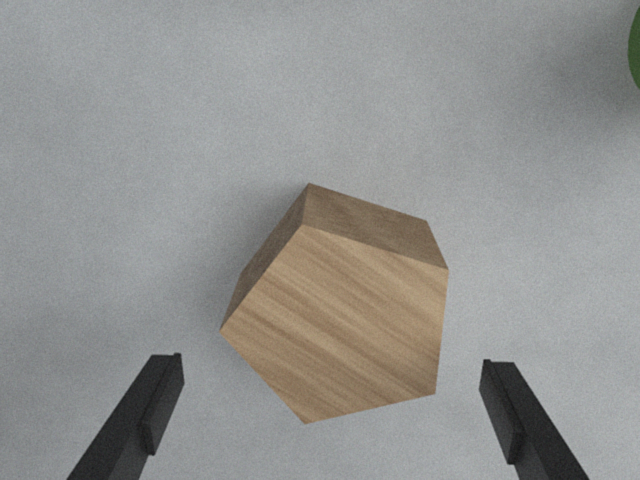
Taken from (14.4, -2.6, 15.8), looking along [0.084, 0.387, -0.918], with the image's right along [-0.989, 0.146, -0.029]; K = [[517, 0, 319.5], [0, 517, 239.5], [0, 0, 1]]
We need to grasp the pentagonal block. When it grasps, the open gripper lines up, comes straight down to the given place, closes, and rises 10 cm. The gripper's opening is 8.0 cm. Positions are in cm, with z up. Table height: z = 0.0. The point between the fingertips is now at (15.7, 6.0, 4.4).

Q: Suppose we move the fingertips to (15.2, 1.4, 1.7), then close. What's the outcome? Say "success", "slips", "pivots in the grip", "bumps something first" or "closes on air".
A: closes on air
